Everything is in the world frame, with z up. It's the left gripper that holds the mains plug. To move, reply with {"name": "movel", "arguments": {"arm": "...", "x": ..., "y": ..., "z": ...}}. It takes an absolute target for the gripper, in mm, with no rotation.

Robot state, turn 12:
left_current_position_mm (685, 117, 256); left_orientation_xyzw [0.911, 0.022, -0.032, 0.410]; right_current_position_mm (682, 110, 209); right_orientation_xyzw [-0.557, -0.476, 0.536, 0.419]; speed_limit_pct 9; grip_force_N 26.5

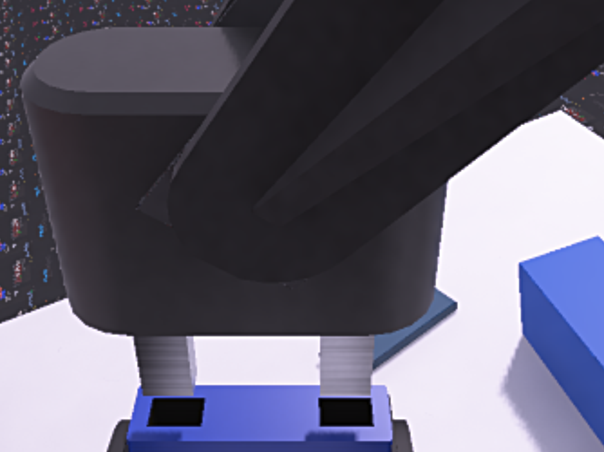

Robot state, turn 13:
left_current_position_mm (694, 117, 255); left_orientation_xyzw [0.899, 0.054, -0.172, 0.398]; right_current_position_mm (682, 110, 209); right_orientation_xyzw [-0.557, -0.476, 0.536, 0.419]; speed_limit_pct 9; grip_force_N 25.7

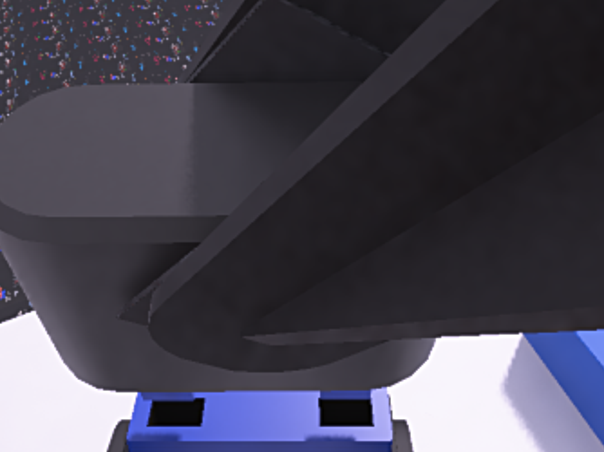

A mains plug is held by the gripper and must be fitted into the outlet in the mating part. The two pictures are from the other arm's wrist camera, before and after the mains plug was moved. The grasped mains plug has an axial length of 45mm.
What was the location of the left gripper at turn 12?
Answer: (685, 117, 256)
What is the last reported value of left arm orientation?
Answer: [0.899, 0.054, -0.172, 0.398]
